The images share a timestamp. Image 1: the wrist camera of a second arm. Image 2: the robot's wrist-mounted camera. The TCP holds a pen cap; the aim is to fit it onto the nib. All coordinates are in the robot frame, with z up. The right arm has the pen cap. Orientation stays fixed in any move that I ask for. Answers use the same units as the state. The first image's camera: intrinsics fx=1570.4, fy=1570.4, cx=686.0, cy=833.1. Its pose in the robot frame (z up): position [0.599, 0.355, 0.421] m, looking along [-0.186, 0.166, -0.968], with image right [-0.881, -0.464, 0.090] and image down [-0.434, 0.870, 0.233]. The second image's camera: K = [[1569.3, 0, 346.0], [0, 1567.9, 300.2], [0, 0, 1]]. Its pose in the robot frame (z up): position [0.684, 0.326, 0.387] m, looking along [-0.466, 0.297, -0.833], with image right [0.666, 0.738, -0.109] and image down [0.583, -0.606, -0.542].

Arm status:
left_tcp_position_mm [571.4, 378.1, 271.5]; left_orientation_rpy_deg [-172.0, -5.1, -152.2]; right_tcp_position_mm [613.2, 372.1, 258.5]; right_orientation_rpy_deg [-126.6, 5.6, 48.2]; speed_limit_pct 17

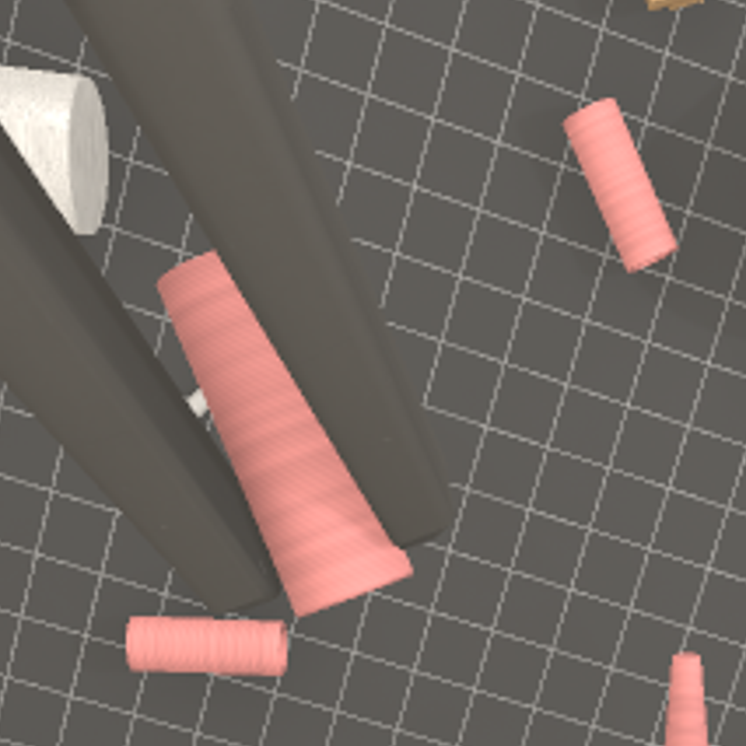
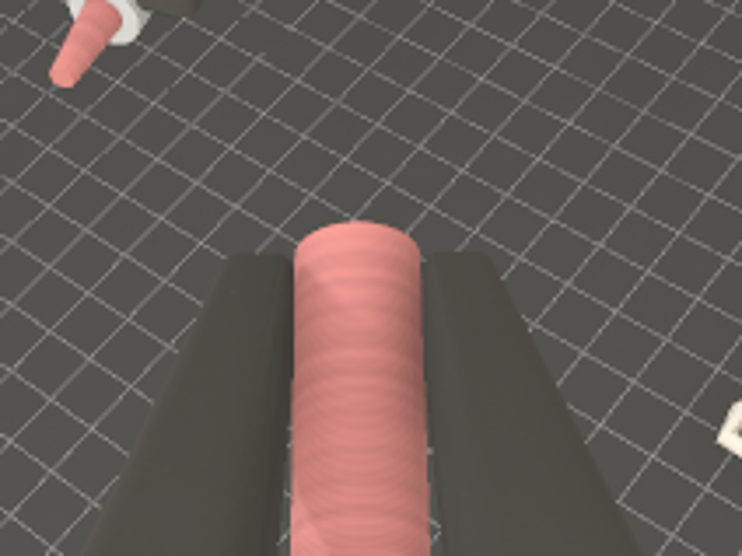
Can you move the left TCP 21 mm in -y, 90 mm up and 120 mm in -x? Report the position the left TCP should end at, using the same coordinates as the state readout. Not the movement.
[451.4, 357.1, 361.5]
